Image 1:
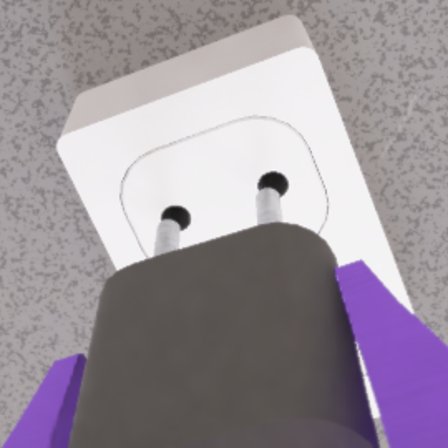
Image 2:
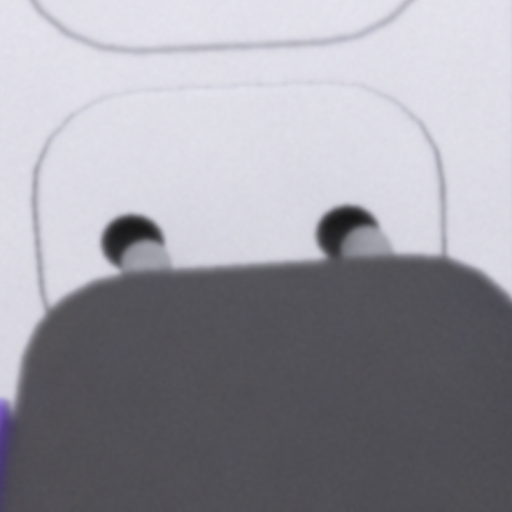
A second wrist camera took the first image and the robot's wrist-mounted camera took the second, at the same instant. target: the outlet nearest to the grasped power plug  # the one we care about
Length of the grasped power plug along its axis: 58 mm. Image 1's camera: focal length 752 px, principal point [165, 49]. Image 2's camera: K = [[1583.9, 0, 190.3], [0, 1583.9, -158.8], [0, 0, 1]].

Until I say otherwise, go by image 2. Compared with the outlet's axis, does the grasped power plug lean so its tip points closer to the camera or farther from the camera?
farther
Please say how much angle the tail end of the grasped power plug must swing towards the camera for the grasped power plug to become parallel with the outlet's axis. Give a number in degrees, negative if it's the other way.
-4
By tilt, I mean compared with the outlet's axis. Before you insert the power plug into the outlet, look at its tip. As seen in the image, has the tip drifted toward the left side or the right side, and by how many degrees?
The left side, 3 degrees
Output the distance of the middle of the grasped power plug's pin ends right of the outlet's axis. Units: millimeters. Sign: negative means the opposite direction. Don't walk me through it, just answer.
1.4
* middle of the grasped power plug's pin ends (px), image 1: [217, 212]
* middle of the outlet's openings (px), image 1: [224, 202]
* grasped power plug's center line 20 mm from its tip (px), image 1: [217, 287]
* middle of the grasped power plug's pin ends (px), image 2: [256, 254]
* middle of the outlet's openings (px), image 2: [240, 238]
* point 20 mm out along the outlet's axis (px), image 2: [243, 369]
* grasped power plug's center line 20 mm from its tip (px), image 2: [275, 375]
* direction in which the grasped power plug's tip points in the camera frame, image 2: [-0.03, -0.19, 0.98]
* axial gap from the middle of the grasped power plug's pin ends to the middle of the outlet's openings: 3.0 mm
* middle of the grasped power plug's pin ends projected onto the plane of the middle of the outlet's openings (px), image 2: [255, 237]
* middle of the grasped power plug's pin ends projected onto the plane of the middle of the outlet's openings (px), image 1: [217, 204]
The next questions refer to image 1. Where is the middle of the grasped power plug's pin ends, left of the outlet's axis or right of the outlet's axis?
left
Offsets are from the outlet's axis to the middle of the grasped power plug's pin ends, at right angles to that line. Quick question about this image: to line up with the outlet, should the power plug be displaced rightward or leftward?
It should be displaced rightward.
